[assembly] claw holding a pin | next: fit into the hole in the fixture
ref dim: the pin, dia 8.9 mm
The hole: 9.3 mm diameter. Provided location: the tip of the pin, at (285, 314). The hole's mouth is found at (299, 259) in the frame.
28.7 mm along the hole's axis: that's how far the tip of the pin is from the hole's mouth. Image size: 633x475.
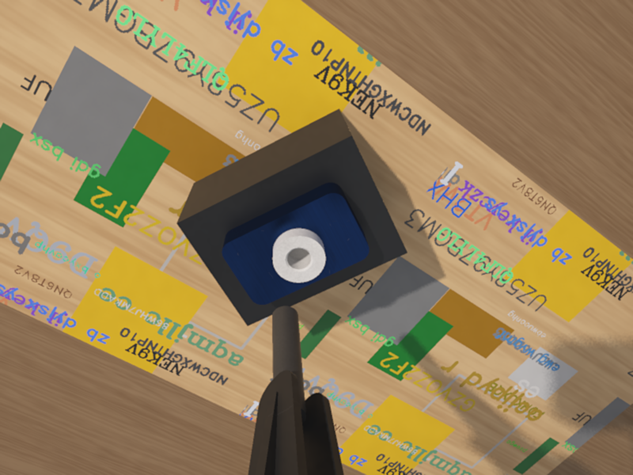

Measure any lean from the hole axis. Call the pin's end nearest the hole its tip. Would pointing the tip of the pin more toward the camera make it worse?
Yes
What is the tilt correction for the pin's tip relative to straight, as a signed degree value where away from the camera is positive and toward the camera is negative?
+5.1°
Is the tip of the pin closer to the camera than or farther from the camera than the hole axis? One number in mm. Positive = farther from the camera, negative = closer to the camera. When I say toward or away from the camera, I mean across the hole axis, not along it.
+5.2
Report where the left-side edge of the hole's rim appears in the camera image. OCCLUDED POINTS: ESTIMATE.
(287, 260)
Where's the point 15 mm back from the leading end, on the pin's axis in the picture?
(286, 344)
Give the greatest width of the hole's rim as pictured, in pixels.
24
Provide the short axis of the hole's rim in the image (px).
21
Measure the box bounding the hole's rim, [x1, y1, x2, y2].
[287, 249, 311, 270]
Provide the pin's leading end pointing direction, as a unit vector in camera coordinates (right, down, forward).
[-0.08, -0.51, 0.85]
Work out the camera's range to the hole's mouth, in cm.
20.3 cm
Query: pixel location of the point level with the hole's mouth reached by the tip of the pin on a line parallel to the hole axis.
(284, 272)
